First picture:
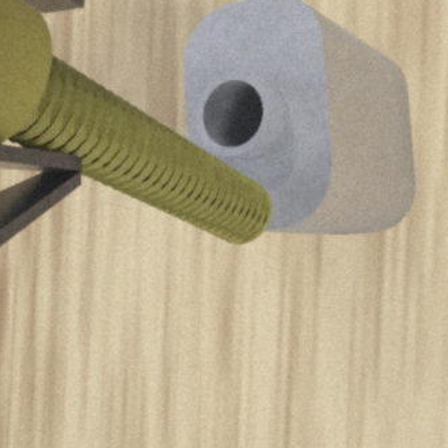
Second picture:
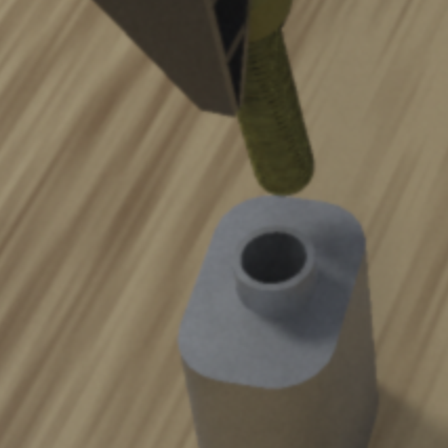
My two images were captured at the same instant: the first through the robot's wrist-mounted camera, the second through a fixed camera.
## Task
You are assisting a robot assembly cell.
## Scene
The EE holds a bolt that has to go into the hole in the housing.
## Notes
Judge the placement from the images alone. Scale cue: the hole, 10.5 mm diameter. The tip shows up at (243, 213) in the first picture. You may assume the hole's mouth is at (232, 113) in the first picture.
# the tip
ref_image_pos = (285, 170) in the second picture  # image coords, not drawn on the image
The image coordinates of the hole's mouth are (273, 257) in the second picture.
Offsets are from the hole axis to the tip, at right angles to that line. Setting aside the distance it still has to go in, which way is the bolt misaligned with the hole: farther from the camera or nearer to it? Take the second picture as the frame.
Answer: Farther

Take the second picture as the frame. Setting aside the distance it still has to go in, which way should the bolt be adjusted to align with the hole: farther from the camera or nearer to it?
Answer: Nearer

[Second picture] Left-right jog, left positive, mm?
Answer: 3.5 mm

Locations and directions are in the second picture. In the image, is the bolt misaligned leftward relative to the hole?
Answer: No

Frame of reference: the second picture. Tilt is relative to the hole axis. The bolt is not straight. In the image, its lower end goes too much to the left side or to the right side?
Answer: right

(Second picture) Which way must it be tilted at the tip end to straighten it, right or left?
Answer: left

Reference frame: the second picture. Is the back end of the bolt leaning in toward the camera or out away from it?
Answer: toward

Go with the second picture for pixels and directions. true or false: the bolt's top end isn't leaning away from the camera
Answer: true
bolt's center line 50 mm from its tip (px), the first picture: (9, 86)
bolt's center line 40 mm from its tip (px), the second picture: (250, 44)
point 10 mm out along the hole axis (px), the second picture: (268, 217)
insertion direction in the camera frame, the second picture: [-0.03, 0.68, 0.73]
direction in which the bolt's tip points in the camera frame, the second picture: [0.00, 0.51, 0.86]
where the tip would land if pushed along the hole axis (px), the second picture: (286, 180)
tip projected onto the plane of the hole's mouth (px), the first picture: (251, 213)

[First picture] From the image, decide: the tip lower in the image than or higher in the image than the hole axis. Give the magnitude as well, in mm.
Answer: lower, 14.4 mm

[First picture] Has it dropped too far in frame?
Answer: Yes
